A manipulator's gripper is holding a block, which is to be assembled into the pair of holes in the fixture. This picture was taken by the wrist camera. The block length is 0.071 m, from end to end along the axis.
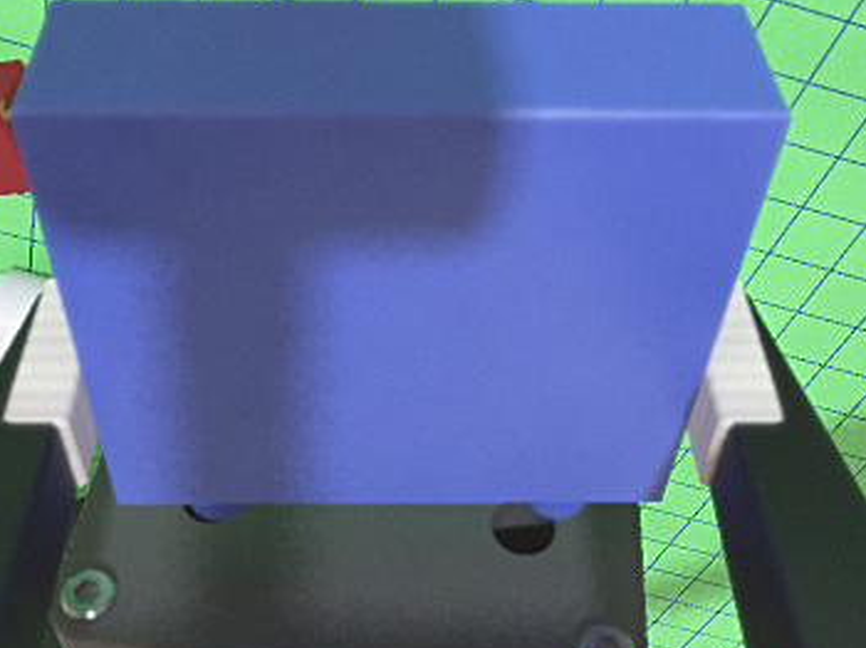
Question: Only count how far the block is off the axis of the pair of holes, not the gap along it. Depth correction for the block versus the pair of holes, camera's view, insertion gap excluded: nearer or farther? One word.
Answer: farther
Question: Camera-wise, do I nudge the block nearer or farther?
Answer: farther
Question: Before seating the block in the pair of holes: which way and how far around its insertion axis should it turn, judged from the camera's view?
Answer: clockwise 7°
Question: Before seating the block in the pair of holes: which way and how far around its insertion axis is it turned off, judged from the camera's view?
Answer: counterclockwise 7°
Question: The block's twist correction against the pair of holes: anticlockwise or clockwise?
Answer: The twist correction is clockwise.
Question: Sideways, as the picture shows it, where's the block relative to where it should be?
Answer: Too far right
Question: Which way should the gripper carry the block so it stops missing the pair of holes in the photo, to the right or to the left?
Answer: It should carry it to the left.
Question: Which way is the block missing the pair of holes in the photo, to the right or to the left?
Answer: It's missing it to the right.
